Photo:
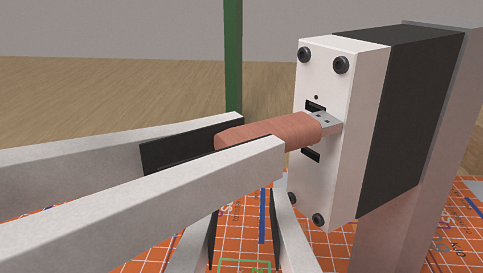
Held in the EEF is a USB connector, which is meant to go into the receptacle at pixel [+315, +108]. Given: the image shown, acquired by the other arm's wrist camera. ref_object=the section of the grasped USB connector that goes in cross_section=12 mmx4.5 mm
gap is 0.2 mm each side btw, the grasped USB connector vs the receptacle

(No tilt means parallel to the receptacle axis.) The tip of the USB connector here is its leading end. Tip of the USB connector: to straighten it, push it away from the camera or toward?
Away
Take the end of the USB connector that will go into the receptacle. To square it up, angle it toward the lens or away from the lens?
Away from the lens
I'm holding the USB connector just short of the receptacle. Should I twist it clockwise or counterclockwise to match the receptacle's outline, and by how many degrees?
Counterclockwise, 5 degrees.
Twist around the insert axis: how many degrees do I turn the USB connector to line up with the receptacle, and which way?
5°, counterclockwise
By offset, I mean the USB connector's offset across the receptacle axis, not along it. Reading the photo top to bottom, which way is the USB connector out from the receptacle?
Toward the bottom
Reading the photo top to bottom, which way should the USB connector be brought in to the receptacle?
Toward the top
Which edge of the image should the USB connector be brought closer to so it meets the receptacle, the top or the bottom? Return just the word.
top
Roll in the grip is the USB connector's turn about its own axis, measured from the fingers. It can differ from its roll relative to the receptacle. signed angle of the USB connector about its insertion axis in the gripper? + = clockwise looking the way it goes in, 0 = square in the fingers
+5°
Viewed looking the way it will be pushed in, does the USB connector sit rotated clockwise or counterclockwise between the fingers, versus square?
clockwise
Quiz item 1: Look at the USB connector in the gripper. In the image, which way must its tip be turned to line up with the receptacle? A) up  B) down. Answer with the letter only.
A
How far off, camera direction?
8 mm too close to the camera.
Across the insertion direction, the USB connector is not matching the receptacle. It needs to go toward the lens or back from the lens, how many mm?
Back from the lens, 8 mm.
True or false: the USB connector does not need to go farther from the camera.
False
